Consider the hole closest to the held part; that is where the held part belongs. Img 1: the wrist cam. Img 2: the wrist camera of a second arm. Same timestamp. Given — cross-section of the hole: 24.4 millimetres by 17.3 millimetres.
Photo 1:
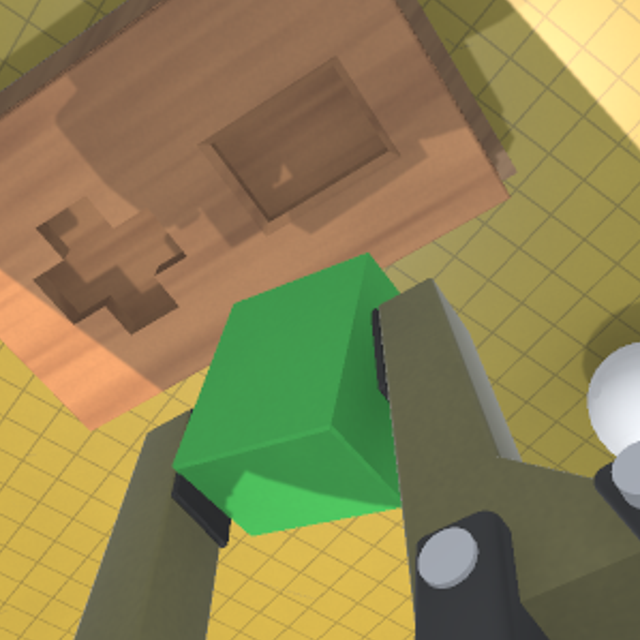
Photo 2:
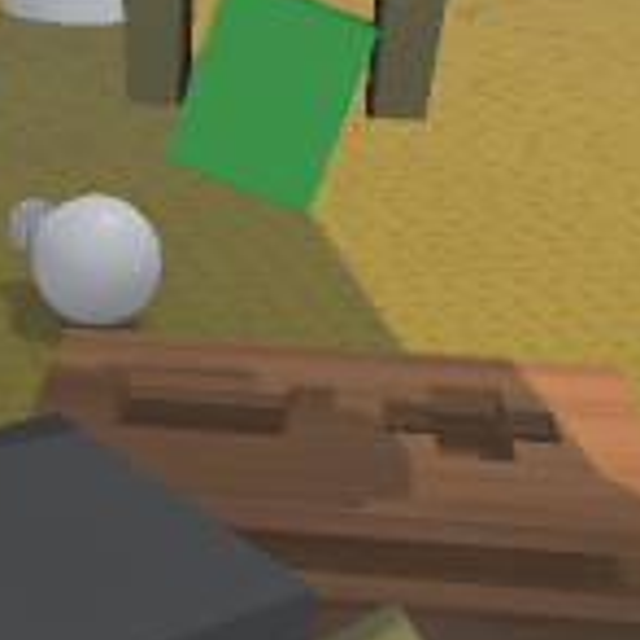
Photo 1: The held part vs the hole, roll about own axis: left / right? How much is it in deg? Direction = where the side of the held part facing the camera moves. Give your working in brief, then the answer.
Across its leading end, its midline runs from [266, 336] to [400, 290]
Matched to the hole, that would run from [266, 336] to [400, 290]
So it's rolled about 0°
Final answer: 0°
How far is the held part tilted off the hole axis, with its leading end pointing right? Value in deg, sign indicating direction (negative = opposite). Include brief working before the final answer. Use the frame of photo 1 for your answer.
Leading end at [329, 314]
20 mm back along its center line: [300, 433]
If it were straight, that would be at [330, 405]
The difference has a component of 29.6 px left
At about 8.47 px/mm, that's 29.6 / 8.47 = 3.5 mm
Its rear end leans asin(3.5 / 20) = 10° that way, so its leading end points right
Final answer: 10
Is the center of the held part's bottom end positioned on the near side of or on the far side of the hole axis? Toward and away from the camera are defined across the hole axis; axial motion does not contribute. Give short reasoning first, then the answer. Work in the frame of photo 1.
Photo 1: leading end at [329, 314], hole at [299, 150]
Photo 2: leading end at [237, 178], hole at [203, 402]
Let g be the gap along the axis, d the offset away from photo 1's camera, and s the offset to the right in photo 1
s ≈ 5.3 mm
In photo 1 it looks 22.1 mm out along the axis: 0.35 g + 0.94 d - 0.05 s = 22.1
In photo 2 it looks 33.7 mm out along the axis: 0.91 g + 0.32 d + 0.25 s = 33.7
Solving: g = 31.3 mm, d = 12.1 mm
Final answer: far side
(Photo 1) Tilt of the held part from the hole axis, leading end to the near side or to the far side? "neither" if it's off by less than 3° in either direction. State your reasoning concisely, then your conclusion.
If it were straight, the held part would be seen about 32° from end-on
It's seen about 47° from end-on
Its rear end leans 47 - 32 = 15° to the far side, so its leading end points to the near side
Final answer: near side
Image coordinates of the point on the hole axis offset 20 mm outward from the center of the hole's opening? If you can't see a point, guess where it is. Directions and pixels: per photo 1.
[295, 199]
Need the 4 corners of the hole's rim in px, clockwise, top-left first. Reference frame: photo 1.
[209, 147], [333, 67], [389, 154], [268, 226]
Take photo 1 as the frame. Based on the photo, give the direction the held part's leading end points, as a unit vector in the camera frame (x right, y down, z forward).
[0.19, -0.64, 0.74]
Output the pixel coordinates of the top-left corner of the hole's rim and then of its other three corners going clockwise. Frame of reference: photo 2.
[131, 374], [284, 385], [281, 432], [117, 420]
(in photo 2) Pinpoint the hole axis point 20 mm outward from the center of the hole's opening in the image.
[209, 277]
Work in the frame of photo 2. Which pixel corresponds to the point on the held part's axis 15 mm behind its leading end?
[272, 82]
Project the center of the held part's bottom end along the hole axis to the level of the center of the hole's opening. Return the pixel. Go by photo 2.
[226, 369]
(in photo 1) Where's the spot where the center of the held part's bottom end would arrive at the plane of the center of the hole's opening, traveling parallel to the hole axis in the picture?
[328, 219]
